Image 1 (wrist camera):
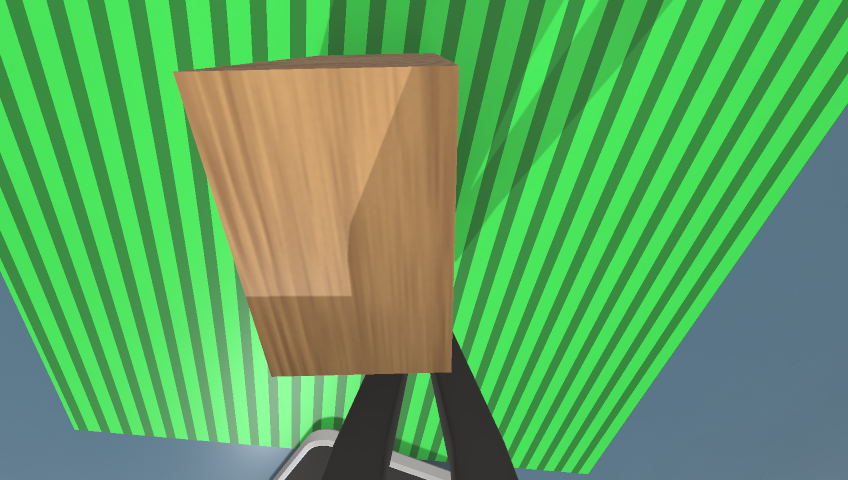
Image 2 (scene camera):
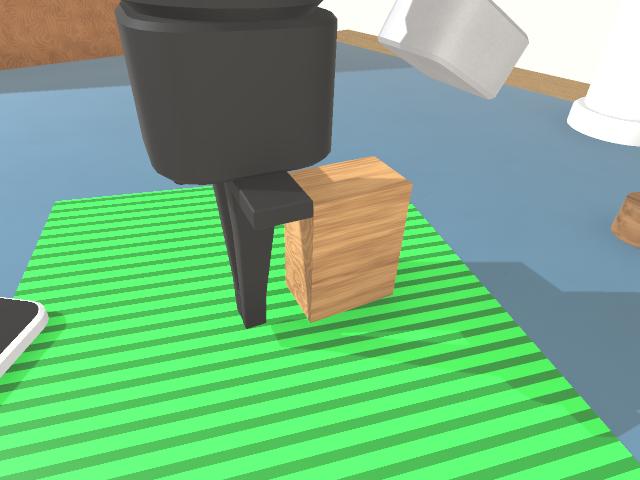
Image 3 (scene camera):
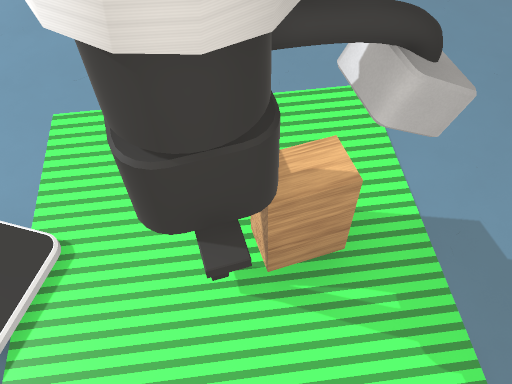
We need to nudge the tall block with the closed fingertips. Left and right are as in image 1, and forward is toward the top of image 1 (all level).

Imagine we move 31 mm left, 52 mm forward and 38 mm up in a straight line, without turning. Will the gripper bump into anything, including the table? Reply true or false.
true
